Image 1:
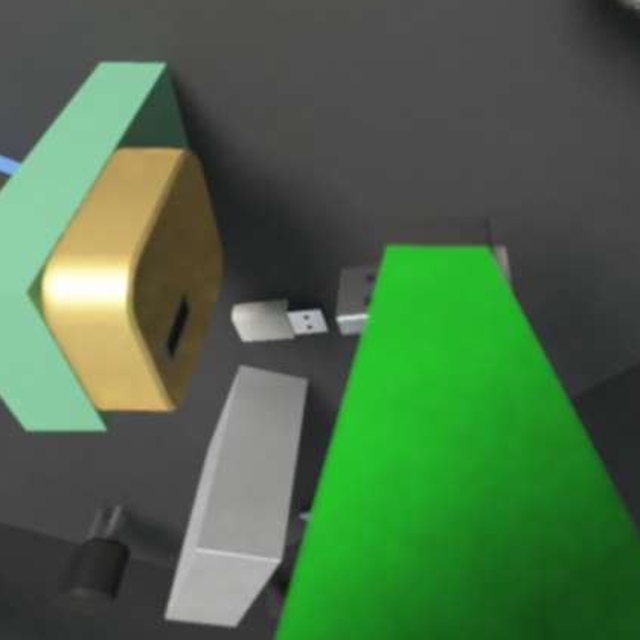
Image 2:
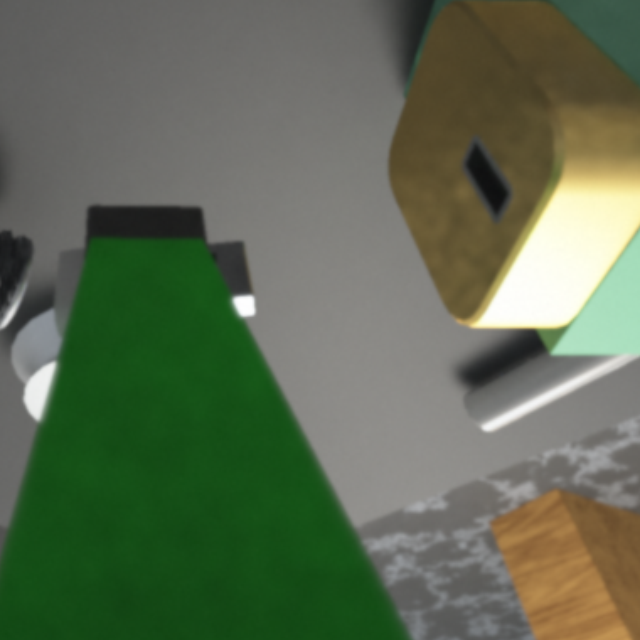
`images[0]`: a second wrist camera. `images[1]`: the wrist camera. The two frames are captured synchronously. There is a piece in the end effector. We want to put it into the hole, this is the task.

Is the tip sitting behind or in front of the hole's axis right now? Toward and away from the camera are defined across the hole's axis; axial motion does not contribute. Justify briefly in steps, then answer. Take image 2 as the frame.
Image 2: tip at (249, 276), hole at (486, 178)
Image 1: tip at (341, 300), hole at (177, 326)
Let g be the gap along the axis, d the offset away from image 2's camera, and s the offset downward in image 2
s ≈ 15.6 mm
In image 2 it looks 33.0 mm out along the axis: 0.88 g + 0.48 d - 0.04 s = 33.0
In image 1 it looks -4.9 mm across the axis (down is positive): -0.99 d + 0.11 s = -4.9
Solving: g = 34.6 mm, d = 6.7 mm
=> Behind
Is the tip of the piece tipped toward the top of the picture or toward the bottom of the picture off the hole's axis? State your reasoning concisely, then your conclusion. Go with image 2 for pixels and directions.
Tip at (249, 276)
30 mm back along its center line: (64, 292)
If it were straight, that would be at (60, 274)
The difference has a component of 19.8 px toward the bottom of the picture
At about 6.25 px/mm, that's 19.8 / 6.25 = 3.2 mm
Its rear end leans asin(3.2 / 30) = 6° that way, so its tip points toward the top of the picture
=> Up
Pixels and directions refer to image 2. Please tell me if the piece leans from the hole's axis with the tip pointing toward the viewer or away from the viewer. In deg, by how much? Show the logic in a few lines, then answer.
If it were straight, the piece would be seen about 79° from end-on
It's seen about 85° from end-on
Its rear end leans 85 - 79 = 6° away from the viewer, so its tip points toward the viewer
=> Toward, 6°
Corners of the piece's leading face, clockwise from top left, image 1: (341, 267), (346, 283), (341, 335), (335, 319)
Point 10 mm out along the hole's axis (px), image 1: (227, 327)
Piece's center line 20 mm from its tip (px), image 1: (451, 289)
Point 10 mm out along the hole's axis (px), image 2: (420, 177)
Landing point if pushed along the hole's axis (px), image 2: (465, 278)
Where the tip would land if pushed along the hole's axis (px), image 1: (148, 299)
